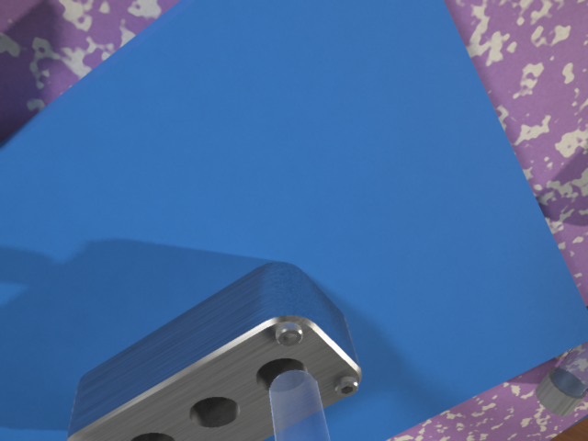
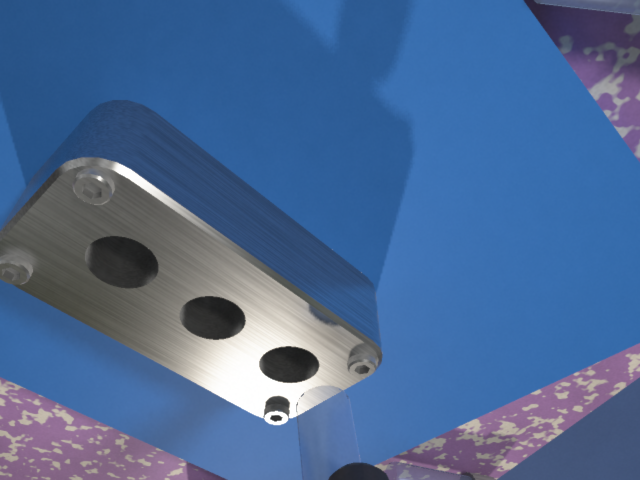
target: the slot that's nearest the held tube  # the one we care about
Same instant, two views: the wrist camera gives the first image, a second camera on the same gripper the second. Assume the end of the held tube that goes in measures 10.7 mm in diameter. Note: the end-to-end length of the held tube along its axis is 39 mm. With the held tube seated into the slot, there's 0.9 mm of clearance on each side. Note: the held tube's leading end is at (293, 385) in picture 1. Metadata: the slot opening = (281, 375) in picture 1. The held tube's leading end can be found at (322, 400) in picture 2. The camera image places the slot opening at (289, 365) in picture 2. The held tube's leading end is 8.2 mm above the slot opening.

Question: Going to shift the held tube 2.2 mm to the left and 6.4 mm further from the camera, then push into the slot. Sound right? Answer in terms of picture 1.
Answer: Not yet. Swing the held tube's back end 6 degrees further from the camera, pivoting on its tip. Then make that move, and push it straight in.
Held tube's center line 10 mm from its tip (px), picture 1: (299, 423)
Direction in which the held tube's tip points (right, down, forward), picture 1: [-0.13, -0.49, 0.86]
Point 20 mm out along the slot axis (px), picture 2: (285, 456)
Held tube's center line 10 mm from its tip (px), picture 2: (328, 446)
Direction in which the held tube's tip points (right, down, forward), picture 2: [-0.11, -0.63, 0.77]
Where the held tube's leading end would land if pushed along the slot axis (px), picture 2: (322, 366)
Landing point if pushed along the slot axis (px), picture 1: (287, 356)
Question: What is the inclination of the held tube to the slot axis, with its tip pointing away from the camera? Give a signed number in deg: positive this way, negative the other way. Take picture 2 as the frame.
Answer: 2
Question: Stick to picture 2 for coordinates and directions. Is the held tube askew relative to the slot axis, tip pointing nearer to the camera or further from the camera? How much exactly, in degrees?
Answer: Further, 2 degrees
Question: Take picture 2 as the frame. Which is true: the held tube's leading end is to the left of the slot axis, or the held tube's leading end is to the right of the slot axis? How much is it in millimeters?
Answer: Right, 6.8 mm
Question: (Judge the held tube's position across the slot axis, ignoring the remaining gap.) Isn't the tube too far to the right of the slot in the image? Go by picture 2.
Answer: Yes
